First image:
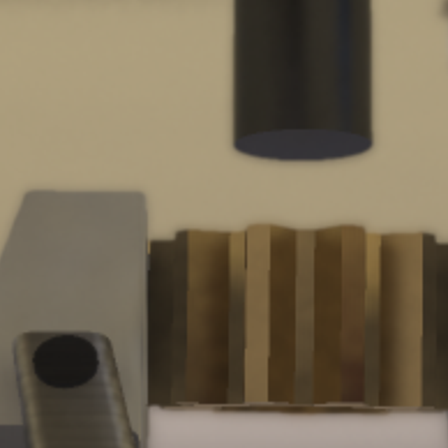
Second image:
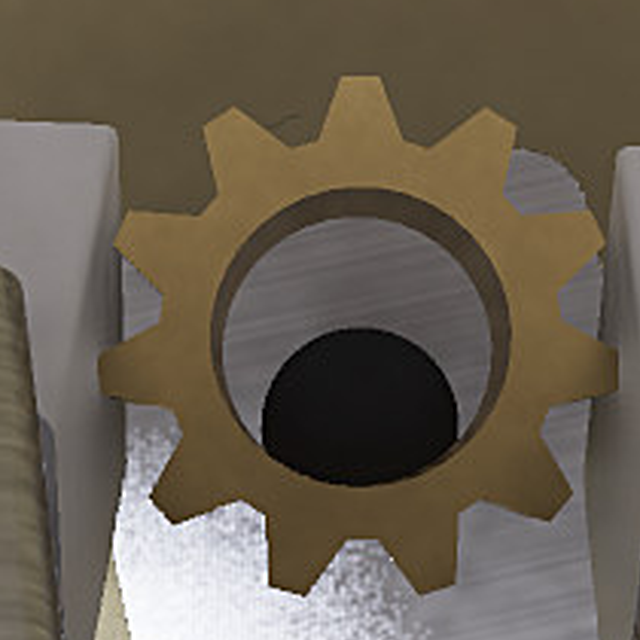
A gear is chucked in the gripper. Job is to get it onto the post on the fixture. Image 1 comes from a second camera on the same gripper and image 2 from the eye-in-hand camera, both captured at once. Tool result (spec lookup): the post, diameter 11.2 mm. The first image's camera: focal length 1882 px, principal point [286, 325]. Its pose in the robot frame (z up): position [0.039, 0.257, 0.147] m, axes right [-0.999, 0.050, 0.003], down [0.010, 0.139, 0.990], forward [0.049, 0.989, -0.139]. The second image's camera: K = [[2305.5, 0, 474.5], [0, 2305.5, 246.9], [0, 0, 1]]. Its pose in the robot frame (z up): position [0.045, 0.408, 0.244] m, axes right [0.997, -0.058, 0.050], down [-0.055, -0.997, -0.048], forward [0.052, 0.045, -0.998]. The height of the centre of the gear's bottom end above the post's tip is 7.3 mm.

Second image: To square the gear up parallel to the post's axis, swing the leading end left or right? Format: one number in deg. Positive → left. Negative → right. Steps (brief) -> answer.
Leading end at [357, 350]
10 mm back along its center line: [360, 340]
If it were straight, that would be at [357, 350]
The difference has a component of 3.0 px right
At about 20.25 px/mm, that's 3.0 / 20.25 = 0.1 mm
Its back end leans asin(0.1 / 10) = 1° that way, so its leading end points left
=> -1
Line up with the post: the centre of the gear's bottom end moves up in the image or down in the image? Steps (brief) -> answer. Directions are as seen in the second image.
Leading end at [357, 350], post at [360, 426]
Gap along the axis ≈ 7.3 mm
Pushed straight on, it lands at [357, 351]
Its miss has a component of 75.0 px up in the image
Scale that way ≈ 17.62 px/mm
Offset = 75.0 / 17.62 = 4.3 mm
=> down
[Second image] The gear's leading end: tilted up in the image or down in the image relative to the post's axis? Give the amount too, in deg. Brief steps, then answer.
Leading end at [357, 350]
10 mm back along its center line: [360, 340]
If it were straight, that would be at [357, 350]
The difference has a component of 9.9 px up in the image
At about 20.24 px/mm, that's 9.9 / 20.24 = 0.5 mm
Its back end leans asin(0.5 / 10) = 3° that way, so its leading end points down in the image
=> down, 3°
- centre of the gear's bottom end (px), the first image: [304, 245]
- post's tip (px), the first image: [302, 146]
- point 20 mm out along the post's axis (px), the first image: [304, 396]
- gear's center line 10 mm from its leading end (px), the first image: [302, 367]
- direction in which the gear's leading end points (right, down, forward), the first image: [0.01, -1.00, 0.09]
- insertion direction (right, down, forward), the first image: [0.00, -0.99, 0.14]
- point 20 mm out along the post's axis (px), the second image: [360, 438]
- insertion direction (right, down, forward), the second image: [-0.05, 0.05, 1.00]
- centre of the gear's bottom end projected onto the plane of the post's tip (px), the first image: [303, 158]
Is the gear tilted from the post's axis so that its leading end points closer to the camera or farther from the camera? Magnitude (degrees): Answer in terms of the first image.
closer, 3°
